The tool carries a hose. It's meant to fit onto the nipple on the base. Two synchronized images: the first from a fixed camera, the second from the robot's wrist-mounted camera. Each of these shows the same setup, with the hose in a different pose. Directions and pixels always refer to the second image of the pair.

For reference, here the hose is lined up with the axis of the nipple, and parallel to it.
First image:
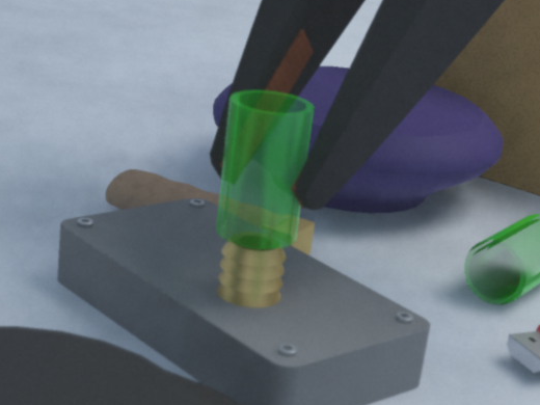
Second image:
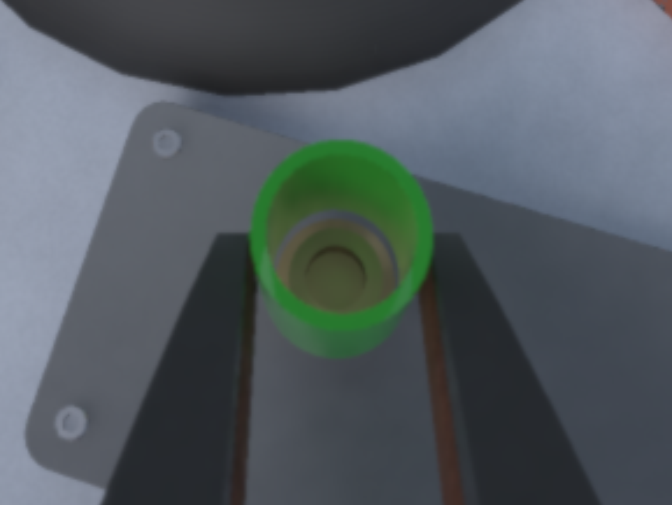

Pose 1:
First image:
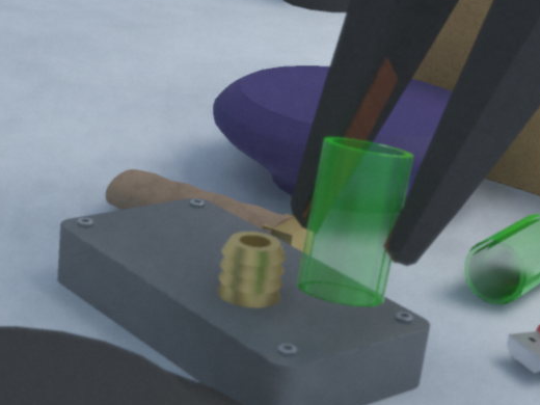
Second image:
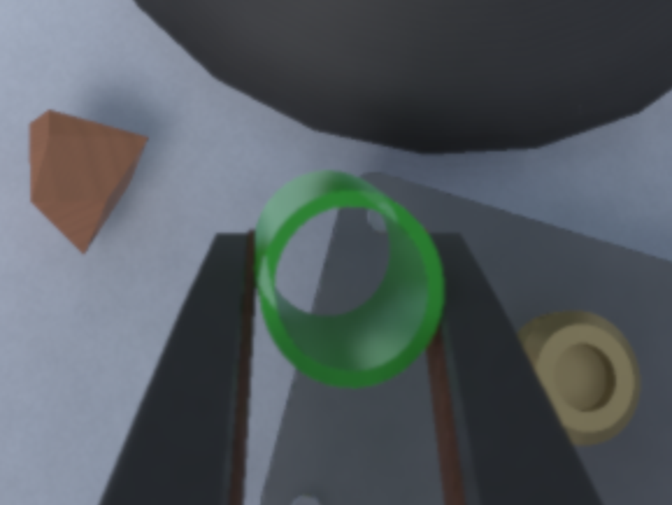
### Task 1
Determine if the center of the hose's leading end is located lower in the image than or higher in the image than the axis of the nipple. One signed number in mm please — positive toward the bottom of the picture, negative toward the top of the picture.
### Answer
-13.7

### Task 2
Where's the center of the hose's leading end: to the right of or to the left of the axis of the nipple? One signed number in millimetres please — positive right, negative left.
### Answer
-29.6
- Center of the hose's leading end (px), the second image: [327, 248]
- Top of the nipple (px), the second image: [585, 377]

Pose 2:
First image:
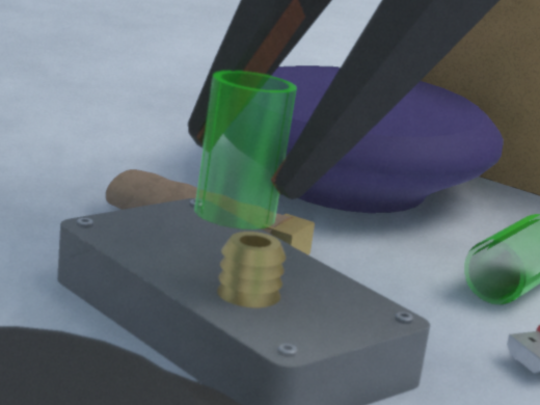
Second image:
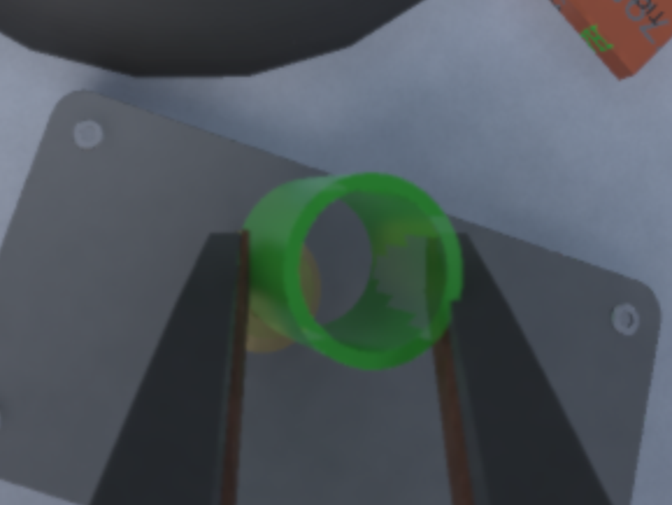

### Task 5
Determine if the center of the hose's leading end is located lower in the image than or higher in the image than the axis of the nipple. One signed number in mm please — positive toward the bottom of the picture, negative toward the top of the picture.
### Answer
-3.3

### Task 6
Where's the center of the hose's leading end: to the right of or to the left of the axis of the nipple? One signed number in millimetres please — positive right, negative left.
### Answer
+4.1
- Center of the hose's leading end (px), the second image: [310, 257]
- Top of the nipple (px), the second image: [268, 287]

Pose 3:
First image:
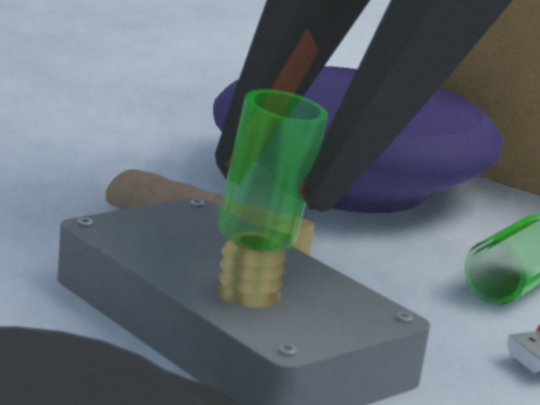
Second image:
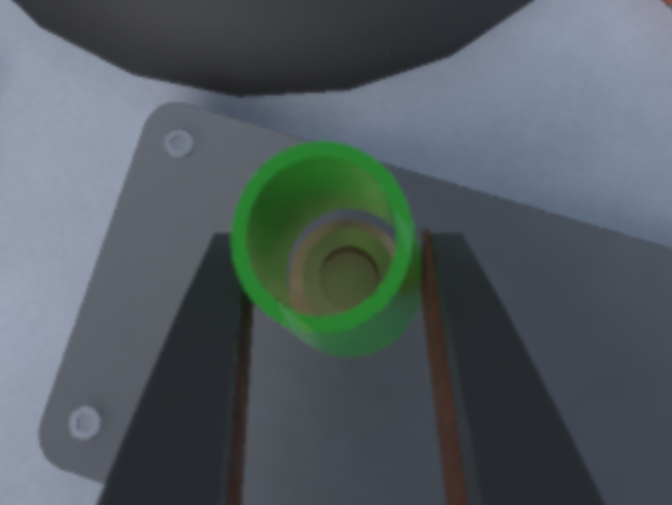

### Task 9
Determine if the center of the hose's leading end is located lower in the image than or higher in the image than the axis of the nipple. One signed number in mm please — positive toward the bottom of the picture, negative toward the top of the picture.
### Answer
-0.1

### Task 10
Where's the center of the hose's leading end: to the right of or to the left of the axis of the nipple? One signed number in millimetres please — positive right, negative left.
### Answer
-0.1
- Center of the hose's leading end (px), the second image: [348, 274]
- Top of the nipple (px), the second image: [349, 277]

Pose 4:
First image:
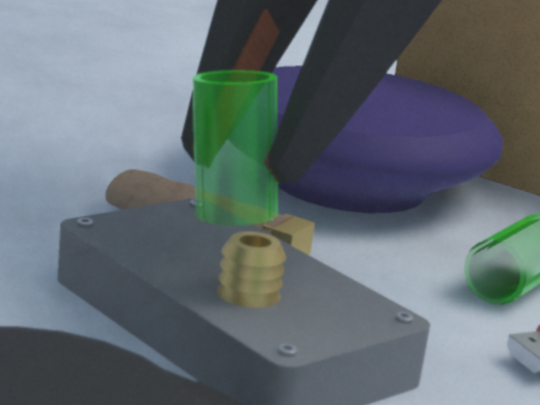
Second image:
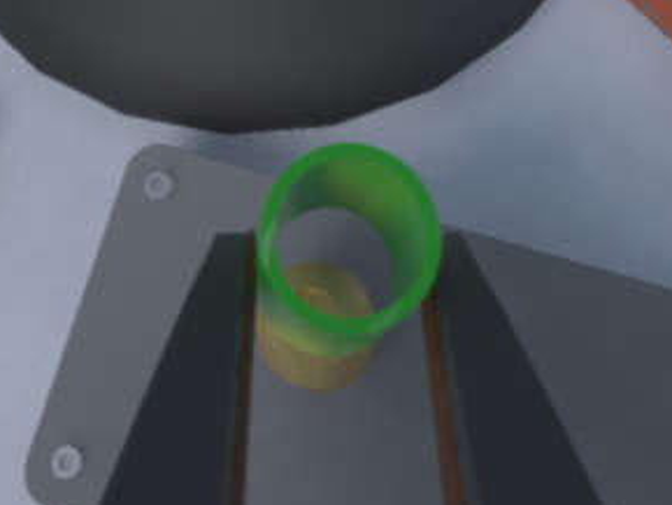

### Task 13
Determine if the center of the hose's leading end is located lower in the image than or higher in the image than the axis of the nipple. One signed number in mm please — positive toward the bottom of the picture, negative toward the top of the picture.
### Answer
-4.3

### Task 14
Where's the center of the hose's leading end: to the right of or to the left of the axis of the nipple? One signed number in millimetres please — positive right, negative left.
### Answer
+2.8
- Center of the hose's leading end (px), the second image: [330, 273]
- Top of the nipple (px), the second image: [311, 319]

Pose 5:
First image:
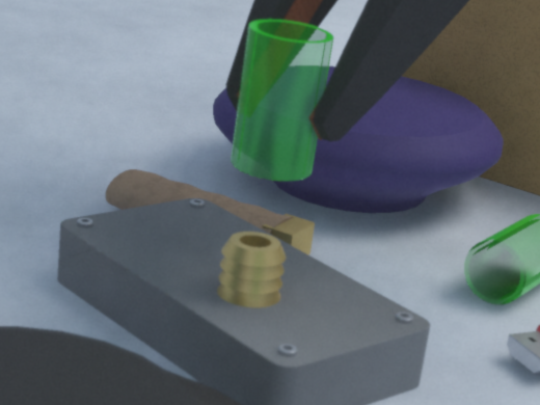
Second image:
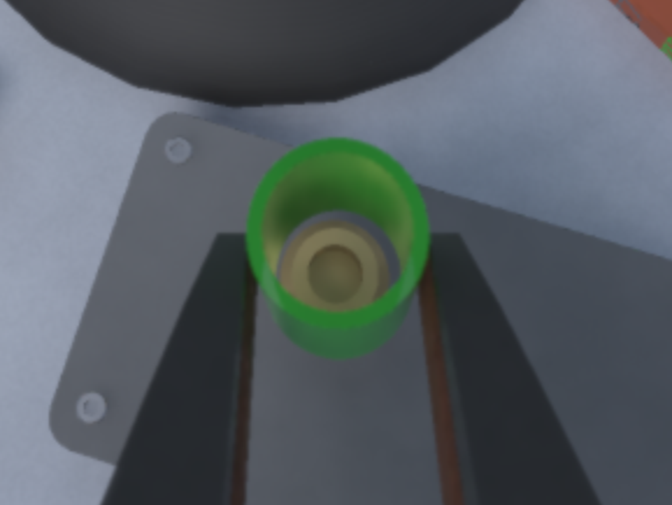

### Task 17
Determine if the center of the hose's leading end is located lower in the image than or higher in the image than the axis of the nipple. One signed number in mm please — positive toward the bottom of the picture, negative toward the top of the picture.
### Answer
+2.7

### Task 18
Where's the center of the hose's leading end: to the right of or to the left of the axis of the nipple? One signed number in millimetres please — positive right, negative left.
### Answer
-0.1
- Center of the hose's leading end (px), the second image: [338, 276]
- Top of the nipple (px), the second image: [335, 273]
